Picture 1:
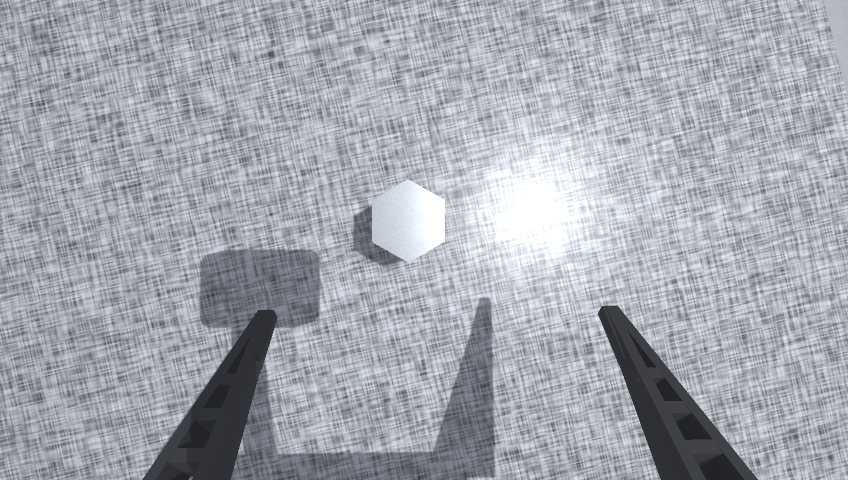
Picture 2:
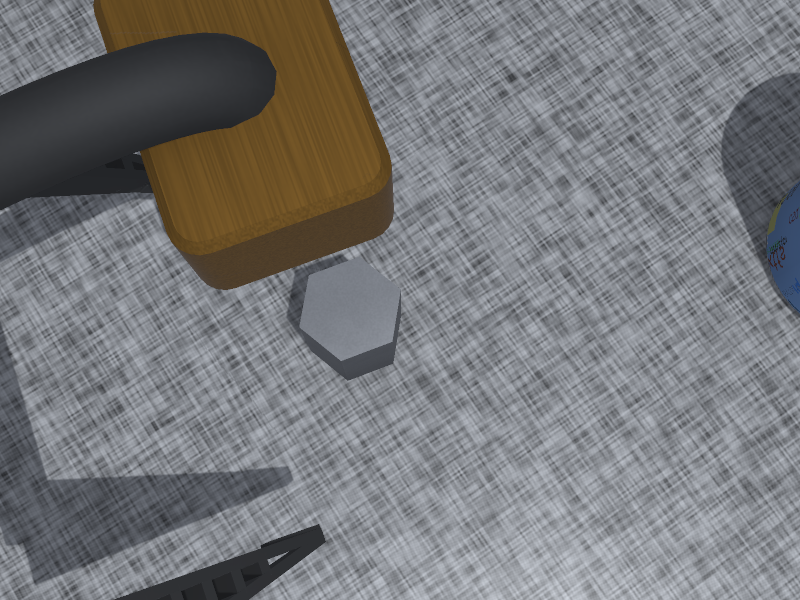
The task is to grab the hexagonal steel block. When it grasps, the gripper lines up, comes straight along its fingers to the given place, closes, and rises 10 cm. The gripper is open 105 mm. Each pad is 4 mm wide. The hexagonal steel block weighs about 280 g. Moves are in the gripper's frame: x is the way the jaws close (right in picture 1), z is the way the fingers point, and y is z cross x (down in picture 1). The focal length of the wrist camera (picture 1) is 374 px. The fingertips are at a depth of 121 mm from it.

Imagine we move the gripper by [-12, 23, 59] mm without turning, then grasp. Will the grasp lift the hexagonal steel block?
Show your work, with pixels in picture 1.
Open fingertips: [298, 237] and [516, 235]
Their height above the table: 24 mm
Way in: clear.
The fingers overlap it by 18 mm from their tips.
Width at the pads: 30 mm
Once gripped, the pads press on it head-on.
Weight: about 280 g
Center of mass: [409, 223]
The pads can hold that.
Answer: Yes.
